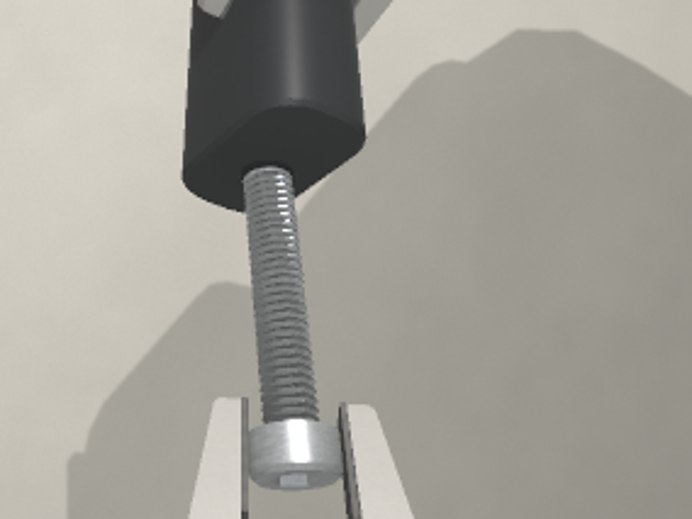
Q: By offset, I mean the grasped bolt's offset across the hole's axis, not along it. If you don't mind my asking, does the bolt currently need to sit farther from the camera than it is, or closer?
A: farther
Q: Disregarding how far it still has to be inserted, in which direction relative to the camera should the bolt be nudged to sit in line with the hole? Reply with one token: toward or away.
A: away
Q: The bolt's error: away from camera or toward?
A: Toward the camera.
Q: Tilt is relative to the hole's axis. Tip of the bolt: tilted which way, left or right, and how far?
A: 4° to the left
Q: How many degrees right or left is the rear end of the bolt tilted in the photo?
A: 4° right.
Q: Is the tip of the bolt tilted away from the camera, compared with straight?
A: No
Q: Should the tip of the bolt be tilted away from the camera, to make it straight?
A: Yes
